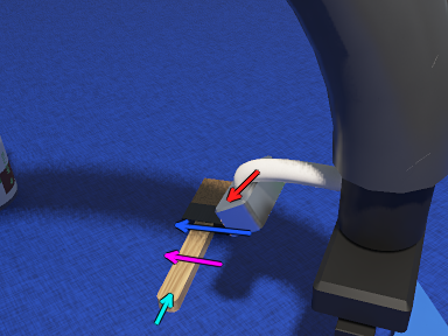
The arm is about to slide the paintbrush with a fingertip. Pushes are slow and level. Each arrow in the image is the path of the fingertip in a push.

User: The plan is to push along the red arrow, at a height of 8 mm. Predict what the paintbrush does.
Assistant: It slides along with almost no turn.
